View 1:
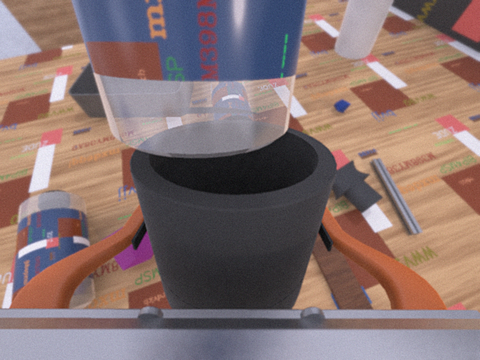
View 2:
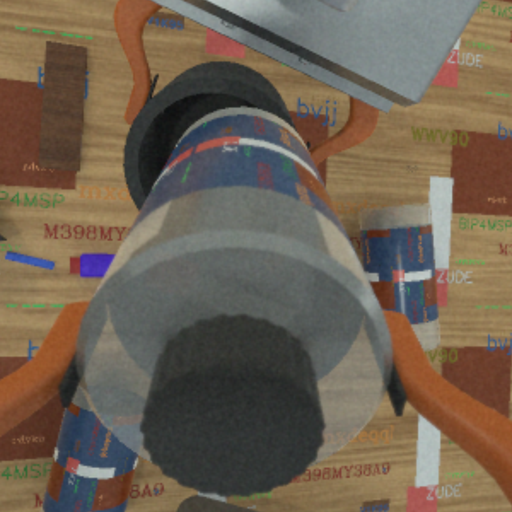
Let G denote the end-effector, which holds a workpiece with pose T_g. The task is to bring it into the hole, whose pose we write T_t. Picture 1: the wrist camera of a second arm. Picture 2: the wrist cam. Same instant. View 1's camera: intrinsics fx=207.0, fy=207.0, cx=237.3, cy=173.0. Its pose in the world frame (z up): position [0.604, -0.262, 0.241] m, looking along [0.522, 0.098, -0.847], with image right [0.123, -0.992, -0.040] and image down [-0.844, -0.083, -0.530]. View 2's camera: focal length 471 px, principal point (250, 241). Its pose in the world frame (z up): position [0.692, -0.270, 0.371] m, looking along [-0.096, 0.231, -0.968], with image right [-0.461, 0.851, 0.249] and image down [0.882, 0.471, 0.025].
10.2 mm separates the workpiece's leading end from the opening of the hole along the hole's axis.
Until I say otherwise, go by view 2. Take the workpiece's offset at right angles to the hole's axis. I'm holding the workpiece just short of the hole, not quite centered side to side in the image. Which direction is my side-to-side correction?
Leftward.

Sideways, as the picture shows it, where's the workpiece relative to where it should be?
Too far right

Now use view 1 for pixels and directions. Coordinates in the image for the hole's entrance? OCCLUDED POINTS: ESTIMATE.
(234, 146)

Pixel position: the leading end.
(204, 124)

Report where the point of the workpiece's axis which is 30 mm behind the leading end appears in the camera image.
(198, 16)

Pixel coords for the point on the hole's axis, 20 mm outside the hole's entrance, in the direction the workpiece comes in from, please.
(235, 92)

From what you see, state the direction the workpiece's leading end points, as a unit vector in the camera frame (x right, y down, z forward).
[-0.02, 0.86, 0.51]

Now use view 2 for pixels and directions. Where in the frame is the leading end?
(241, 179)

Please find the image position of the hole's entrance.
(214, 171)

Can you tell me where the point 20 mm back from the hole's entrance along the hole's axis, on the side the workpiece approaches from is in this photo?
(210, 187)

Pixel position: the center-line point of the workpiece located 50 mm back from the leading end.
(239, 231)

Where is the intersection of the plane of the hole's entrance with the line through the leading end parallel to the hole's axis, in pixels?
(241, 171)

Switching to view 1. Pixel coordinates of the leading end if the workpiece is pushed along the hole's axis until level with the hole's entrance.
(206, 151)
